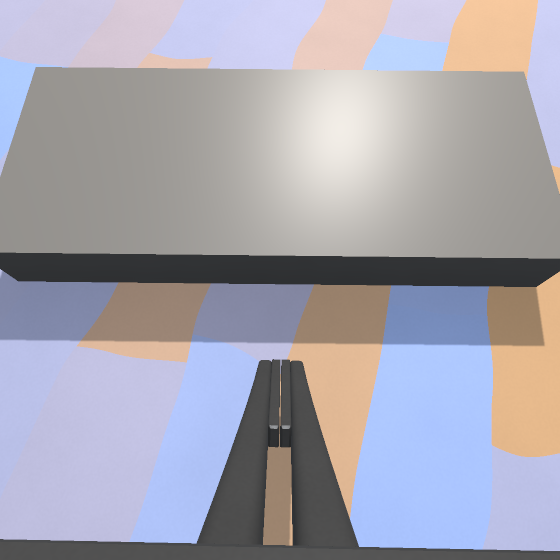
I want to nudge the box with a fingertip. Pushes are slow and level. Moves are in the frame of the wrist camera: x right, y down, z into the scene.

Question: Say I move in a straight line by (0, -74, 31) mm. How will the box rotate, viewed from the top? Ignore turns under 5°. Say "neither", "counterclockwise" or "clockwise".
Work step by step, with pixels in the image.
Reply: The push goes from (280, 367) to (279, 142).
In the image, it goes mostly up.
The center of mass is at (278, 173).
The push's line passes through the center of mass.
Pushing up, through the center of mass, slides it with almost no turn.
Answer: neither

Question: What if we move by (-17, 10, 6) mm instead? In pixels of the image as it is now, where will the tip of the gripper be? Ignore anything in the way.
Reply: (222, 396)
